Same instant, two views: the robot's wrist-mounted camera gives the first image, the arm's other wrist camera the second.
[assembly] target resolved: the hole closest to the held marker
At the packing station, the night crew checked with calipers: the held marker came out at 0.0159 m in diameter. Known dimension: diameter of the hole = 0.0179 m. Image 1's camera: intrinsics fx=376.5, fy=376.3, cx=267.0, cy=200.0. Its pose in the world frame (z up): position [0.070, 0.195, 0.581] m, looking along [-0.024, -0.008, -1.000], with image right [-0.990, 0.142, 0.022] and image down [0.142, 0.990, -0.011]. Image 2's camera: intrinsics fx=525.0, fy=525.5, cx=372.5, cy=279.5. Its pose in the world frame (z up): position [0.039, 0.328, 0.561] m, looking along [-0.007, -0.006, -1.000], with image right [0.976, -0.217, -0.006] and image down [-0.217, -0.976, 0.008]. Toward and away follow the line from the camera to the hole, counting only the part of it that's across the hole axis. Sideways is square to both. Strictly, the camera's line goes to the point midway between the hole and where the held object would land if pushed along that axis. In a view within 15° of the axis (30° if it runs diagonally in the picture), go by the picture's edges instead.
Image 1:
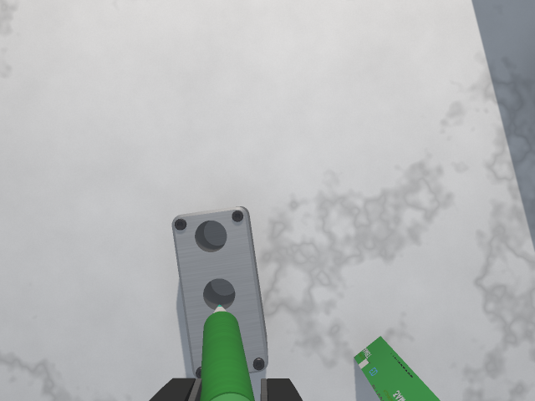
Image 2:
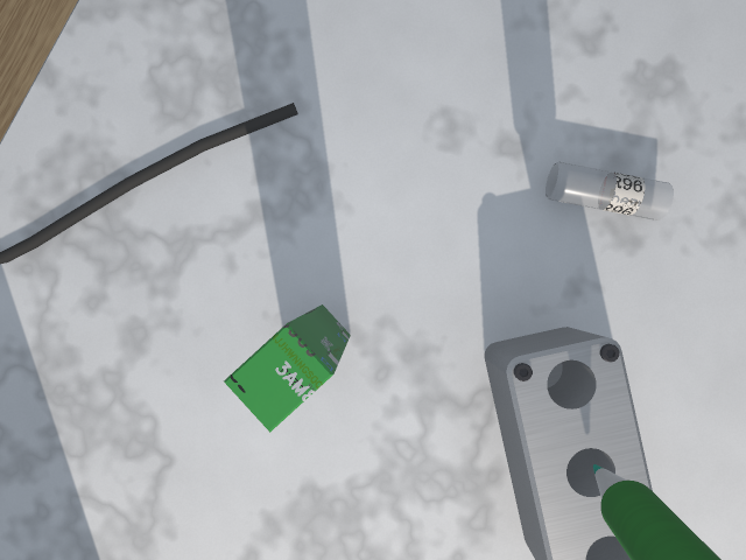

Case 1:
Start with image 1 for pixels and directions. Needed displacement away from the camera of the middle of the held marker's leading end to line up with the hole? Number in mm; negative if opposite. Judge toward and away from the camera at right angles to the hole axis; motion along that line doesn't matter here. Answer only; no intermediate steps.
-4
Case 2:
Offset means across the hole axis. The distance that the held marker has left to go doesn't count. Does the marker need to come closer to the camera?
Yes.
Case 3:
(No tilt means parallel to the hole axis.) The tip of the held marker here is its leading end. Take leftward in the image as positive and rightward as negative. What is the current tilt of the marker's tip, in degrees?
7°
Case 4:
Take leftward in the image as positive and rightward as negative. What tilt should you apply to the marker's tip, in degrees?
-7°
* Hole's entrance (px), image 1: [219, 294]
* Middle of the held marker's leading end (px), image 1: [219, 306]
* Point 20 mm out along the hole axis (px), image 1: [215, 303]
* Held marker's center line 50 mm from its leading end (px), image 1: [222, 341]
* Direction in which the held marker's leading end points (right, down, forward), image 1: [-0.15, -0.02, 0.99]
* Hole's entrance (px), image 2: [591, 472]
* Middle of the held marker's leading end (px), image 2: [595, 466]
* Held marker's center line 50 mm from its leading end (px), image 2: [650, 533]
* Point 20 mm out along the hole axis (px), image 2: [616, 495]
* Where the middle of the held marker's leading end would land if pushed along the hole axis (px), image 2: [587, 460]
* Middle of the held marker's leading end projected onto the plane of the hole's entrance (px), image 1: [220, 302]
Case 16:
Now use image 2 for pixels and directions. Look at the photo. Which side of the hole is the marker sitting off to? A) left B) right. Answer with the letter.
A
